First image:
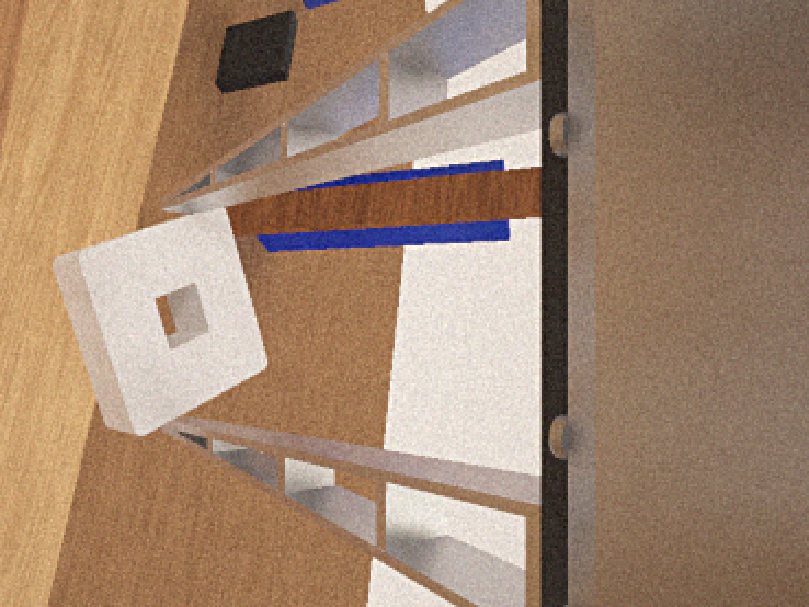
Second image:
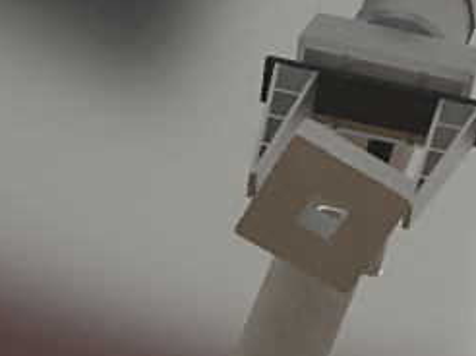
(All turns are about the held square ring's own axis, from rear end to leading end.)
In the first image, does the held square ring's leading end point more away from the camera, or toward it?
Away
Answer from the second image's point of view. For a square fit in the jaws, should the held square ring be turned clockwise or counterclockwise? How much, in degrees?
21 degrees counterclockwise
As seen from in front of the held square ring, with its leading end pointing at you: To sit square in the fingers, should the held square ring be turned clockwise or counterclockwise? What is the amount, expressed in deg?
21 degrees counterclockwise
